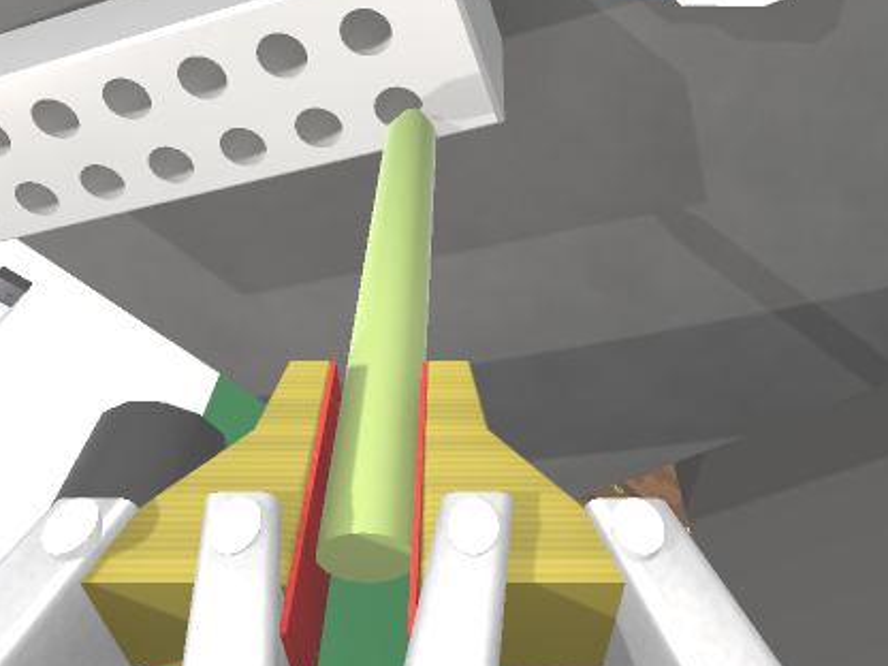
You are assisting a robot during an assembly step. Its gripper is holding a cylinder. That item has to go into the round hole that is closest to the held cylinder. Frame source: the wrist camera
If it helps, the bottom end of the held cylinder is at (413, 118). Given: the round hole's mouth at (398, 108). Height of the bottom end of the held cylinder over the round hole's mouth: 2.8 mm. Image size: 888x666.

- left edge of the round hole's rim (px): (374, 103)
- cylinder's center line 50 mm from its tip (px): (392, 312)
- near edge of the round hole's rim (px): (402, 87)
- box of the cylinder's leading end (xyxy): [400, 108, 425, 129]
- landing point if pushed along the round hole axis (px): (414, 111)
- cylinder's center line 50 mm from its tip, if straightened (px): (376, 312)

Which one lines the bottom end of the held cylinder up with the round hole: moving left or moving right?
left

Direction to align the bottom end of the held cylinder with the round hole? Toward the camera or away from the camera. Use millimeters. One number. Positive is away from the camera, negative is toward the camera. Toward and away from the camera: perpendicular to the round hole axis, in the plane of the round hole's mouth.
-0.1

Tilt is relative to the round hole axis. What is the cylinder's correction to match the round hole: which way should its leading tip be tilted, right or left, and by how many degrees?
Right, 3 degrees
